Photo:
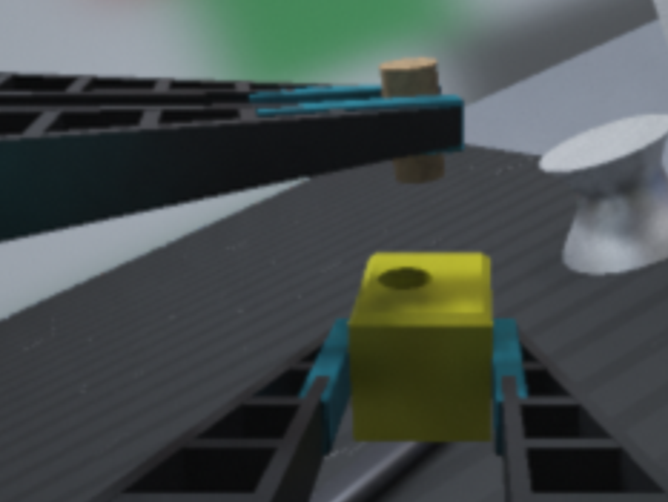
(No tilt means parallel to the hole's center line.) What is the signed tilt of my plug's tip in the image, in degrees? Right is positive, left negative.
5°
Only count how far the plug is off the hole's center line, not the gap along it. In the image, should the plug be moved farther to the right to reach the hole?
No
